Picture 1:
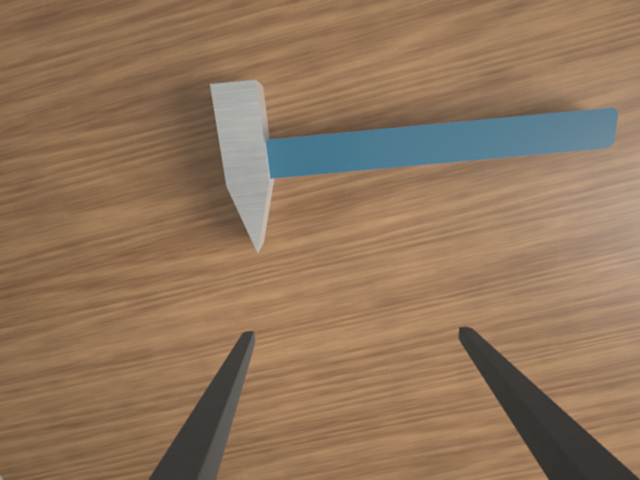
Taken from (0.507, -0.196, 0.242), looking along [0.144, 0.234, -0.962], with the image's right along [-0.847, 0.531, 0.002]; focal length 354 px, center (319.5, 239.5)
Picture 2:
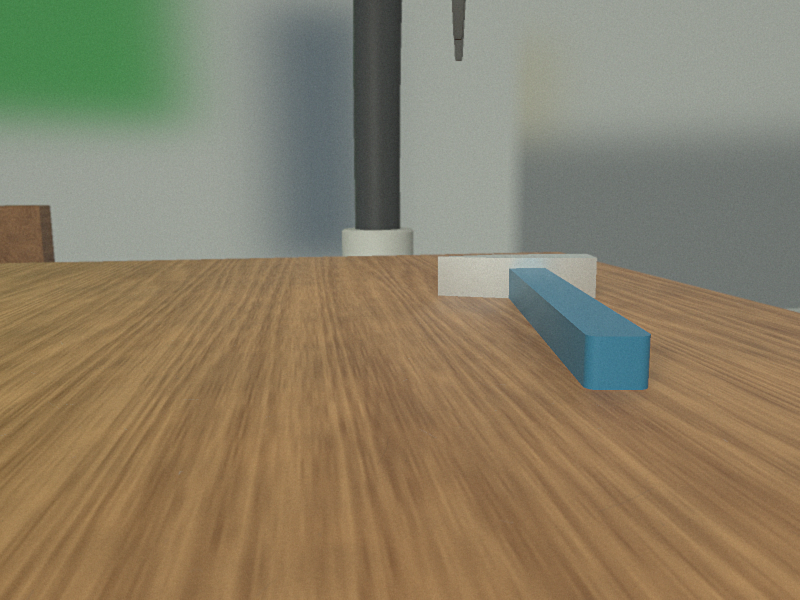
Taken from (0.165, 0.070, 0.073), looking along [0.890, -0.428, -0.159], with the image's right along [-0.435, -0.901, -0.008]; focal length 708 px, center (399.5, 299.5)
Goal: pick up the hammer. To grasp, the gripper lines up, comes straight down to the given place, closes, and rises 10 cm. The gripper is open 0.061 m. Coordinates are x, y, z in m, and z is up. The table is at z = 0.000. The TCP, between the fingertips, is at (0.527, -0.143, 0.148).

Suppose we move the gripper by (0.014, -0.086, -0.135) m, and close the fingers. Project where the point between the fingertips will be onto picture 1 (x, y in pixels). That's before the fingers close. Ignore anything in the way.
(244, 123)

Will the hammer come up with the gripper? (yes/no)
yes
